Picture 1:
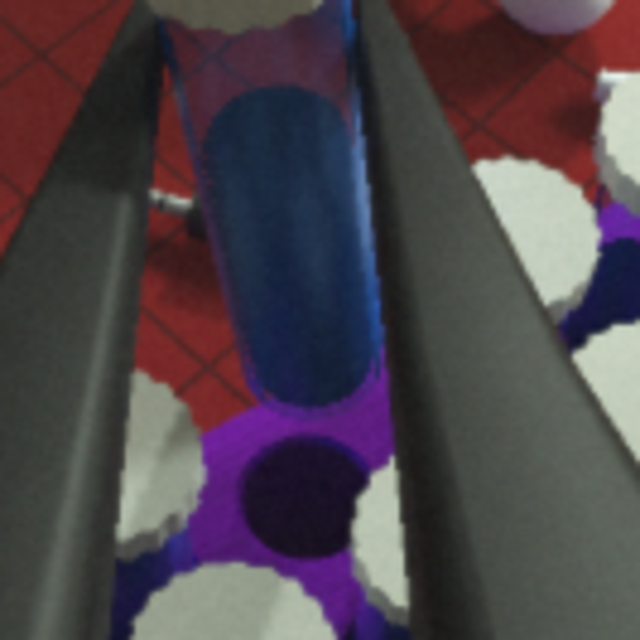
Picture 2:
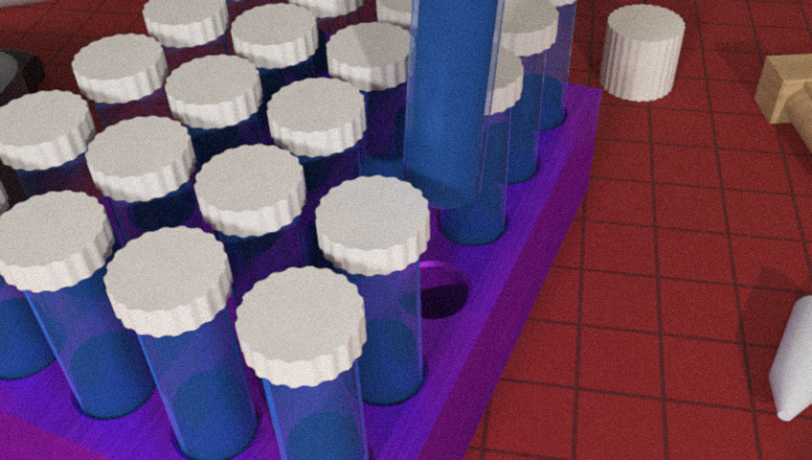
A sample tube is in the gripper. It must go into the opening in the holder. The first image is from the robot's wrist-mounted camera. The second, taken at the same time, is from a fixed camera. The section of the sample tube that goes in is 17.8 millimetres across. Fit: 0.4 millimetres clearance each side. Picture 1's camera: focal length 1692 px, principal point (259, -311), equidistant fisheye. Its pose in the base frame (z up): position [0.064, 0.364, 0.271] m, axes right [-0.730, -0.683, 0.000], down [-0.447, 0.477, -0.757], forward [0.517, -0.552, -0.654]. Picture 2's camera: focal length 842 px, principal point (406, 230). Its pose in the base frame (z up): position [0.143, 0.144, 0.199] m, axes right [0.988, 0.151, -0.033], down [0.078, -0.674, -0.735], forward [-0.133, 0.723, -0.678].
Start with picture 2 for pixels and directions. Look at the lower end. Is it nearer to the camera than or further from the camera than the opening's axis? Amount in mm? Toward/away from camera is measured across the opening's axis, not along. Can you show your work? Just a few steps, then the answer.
Picture 2: lower end at (441, 186), opening at (432, 289)
Picture 1: lower end at (312, 360), opening at (307, 498)
Let g be the gap along the axis, d the offset away from picture 2's camera, and s the offset to the right in picture 2
s ≈ 2.4 mm
In picture 2 it looks 22.8 mm out along the axis: 0.69 g + 0.73 d - 0.01 s = 22.8
In picture 1 it looks 17.5 mm out along the axis: 0.38 g - 0.79 d + 0.48 s = 17.5
Solving: g = 36.4 mm, d = -3.2 mm
=> Nearer, 3.2 mm
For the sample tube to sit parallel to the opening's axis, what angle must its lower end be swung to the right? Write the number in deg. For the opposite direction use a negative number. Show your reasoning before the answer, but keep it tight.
Lower end at (441, 186)
30 mm back along its center line: (452, 67)
If it were straight, that would be at (440, 71)
The difference has a component of 11.9 px to the right
At about 4.98 px/mm, that's 11.9 / 4.98 = 2.4 mm
Its upper end leans asin(2.4 / 30) = 5° that way, so its lower end points to the left
=> 5
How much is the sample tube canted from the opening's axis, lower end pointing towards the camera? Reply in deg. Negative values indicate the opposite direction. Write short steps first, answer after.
If it were straight, the sample tube would be seen about 50° from end-on
It's seen about 54° from end-on
Its upper end leans 54 - 50 = 4° further from the camera, so its lower end points nearer to the camera
=> 4
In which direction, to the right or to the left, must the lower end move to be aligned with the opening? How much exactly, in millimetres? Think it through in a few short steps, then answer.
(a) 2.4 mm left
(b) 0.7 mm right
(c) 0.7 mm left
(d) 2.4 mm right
Lower end at (441, 186), opening at (432, 289)
Gap along the axis ≈ 36.7 mm
Pushed straight in, it lands at (442, 298)
Its miss has a component of 9.4 px to the right
Scale that way ≈ 3.92 px/mm
Offset = 9.4 / 3.92 = 2.4 mm
=> a
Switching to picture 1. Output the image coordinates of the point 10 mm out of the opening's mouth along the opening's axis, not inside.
(308, 471)
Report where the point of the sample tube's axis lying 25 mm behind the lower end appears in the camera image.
(296, 263)
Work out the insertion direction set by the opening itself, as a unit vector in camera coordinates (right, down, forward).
[0.00, 0.76, 0.65]
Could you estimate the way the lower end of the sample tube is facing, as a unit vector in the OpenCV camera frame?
[0.10, 0.75, 0.65]
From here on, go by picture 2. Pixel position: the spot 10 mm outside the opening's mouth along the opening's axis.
(432, 261)
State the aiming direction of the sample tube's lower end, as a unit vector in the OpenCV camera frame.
[-0.05, 0.77, 0.63]
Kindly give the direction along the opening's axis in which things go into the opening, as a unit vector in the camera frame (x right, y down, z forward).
[0.03, 0.73, 0.68]
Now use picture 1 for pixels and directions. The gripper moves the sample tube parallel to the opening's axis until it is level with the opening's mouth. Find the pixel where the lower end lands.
(306, 472)
